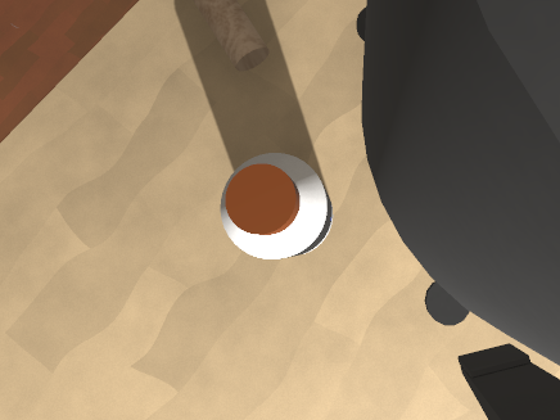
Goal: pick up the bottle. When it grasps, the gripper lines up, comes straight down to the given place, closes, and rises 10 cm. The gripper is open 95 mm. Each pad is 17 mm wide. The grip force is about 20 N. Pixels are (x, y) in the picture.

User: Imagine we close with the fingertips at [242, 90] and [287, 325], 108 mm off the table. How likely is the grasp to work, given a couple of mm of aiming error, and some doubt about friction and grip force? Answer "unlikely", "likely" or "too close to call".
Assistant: too close to call
